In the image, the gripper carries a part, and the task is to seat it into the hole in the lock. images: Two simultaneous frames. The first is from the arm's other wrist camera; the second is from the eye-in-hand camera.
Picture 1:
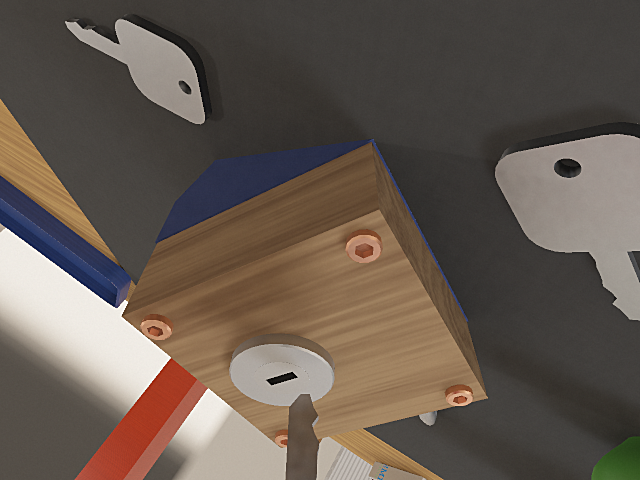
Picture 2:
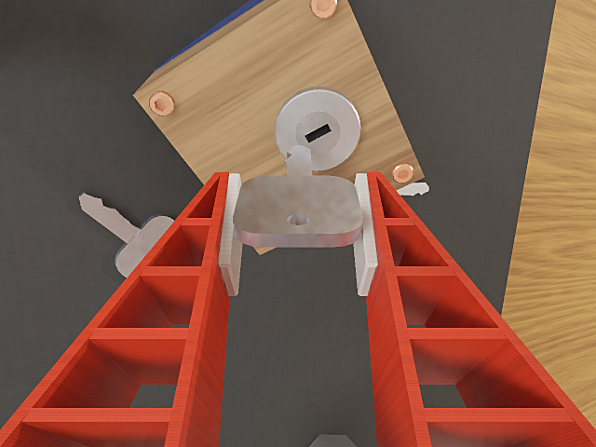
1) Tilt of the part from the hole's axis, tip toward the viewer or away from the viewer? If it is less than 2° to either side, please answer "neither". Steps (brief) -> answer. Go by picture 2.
Tip at [298, 148]
30 mm back along its center line: [298, 200]
If it were straight, that would be at [303, 208]
The difference has a component of 7.7 px toward the viewer
At about 4.08 px/mm, that's 7.7 / 4.08 = 1.9 mm
Its rear end leans asin(1.9 / 30) = 4° that way, so its tip points away from the viewer
=> away

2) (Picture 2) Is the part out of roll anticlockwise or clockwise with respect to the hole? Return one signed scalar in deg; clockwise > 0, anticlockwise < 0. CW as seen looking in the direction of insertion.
+29

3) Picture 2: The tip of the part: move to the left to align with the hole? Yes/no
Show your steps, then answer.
Tip at [298, 148], hole at [317, 133]
Gap along the axis ≈ 5.4 mm
Pushed straight in, it lands at [297, 140]
Its miss has a component of 21.5 px to the left
Scale that way ≈ 3.6 px/mm
Offset = 21.5 / 3.6 = 6.0 mm
=> no

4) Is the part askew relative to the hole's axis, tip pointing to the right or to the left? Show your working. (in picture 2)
Tip at [298, 148]
30 mm back along its center line: [298, 200]
If it were straight, that would be at [303, 208]
The difference has a component of 4.1 px to the left
At about 4.79 px/mm, that's 4.1 / 4.79 = 0.9 mm
Its rear end leans asin(0.9 / 30) = 2° that way, so its tip points to the right
=> right
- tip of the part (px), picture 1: [305, 396]
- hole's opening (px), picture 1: [281, 378]
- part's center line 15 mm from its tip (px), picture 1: [303, 469]
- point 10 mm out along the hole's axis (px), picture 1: [276, 420]
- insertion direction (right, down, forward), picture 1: [0.04, -0.63, 0.77]
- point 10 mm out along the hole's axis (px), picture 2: [320, 148]
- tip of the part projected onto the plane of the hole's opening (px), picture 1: [306, 374]

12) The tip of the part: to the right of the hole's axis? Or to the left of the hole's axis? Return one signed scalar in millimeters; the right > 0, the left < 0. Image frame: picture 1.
+5.5

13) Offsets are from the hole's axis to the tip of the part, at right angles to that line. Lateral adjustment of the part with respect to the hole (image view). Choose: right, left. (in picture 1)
Left

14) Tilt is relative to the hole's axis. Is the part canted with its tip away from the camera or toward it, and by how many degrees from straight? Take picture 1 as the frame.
Tip toward the camera, 3°
